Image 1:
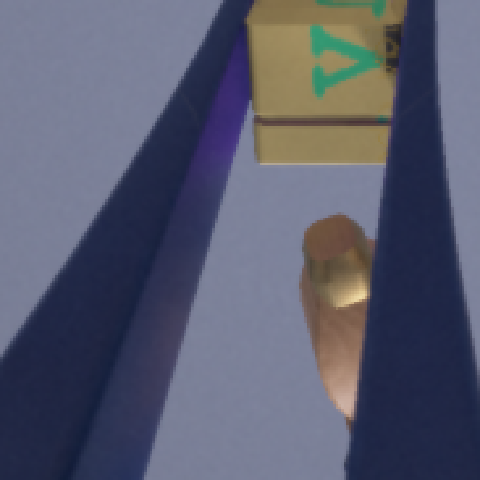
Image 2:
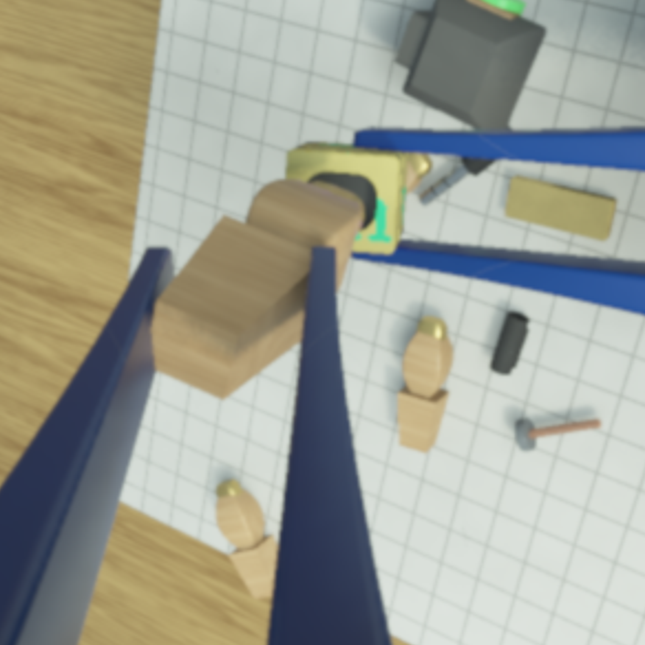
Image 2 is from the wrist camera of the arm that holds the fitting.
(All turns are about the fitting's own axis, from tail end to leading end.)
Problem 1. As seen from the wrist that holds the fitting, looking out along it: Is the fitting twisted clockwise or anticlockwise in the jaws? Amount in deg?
clockwise, 16°

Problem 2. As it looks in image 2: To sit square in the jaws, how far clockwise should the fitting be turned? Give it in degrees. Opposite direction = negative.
-16
